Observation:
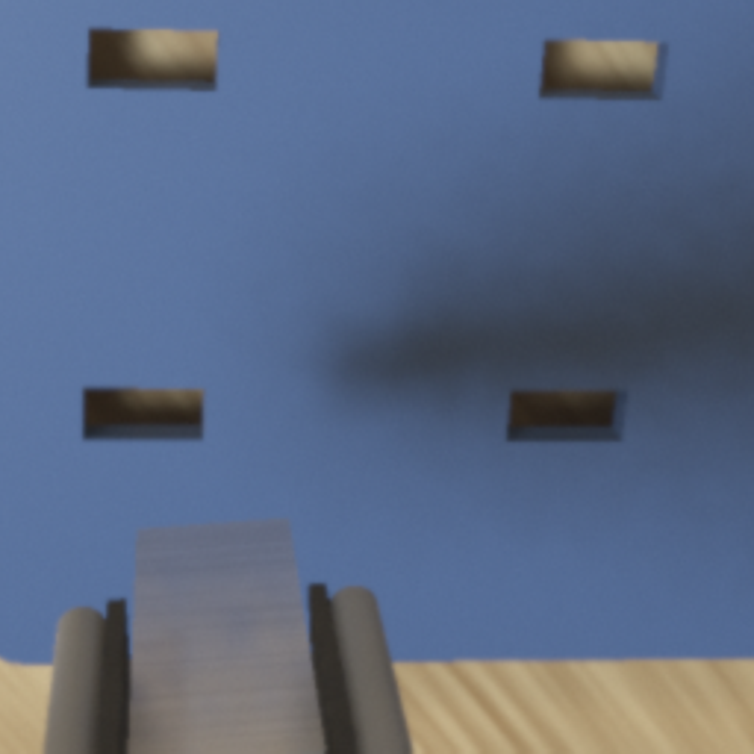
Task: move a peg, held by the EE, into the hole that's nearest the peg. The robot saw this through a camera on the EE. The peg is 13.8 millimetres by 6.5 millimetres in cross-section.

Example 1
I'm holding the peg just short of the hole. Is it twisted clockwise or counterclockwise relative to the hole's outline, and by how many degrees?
Counterclockwise, 5 degrees.
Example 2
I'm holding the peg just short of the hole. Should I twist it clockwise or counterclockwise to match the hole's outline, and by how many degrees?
Clockwise, 5 degrees.
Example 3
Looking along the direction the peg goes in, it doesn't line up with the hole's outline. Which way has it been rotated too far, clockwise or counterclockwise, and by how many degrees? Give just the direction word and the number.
counterclockwise 5
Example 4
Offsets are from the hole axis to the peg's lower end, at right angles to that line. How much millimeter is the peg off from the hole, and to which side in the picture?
6.8 mm to the right
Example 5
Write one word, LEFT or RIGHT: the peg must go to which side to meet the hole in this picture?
LEFT
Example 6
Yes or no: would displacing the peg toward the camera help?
No
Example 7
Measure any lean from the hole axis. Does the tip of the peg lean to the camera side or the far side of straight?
It leans to the far side, by 3°.
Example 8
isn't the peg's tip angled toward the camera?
no
